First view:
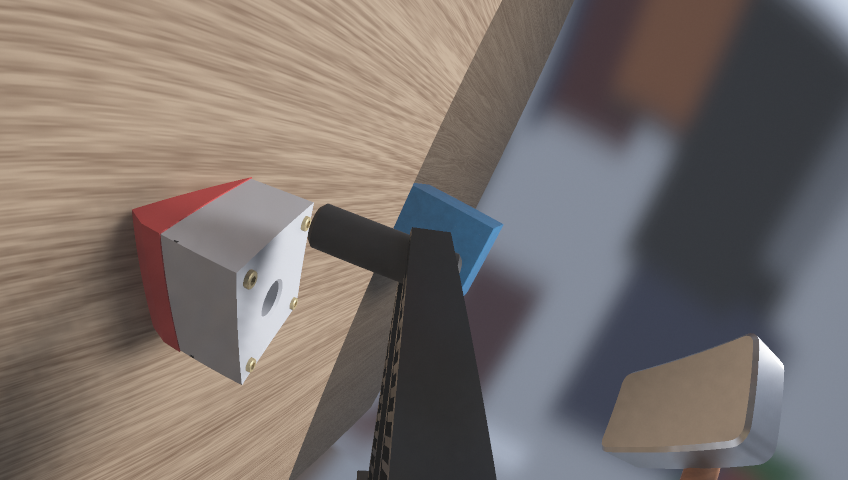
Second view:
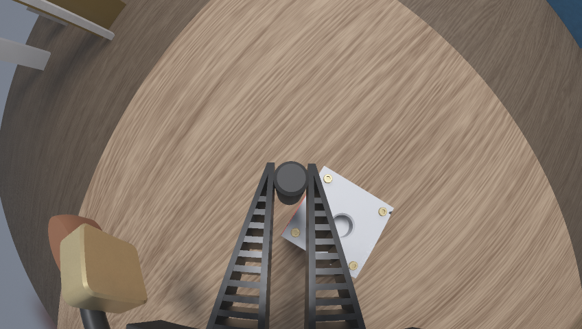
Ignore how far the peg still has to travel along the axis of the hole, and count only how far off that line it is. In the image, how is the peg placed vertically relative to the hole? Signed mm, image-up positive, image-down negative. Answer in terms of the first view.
+25.0 mm

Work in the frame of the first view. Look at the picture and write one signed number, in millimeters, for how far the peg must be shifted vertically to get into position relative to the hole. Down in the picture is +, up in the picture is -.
+25.0 mm

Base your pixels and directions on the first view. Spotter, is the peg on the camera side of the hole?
Yes

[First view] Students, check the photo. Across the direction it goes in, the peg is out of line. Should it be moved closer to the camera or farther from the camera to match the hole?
Farther
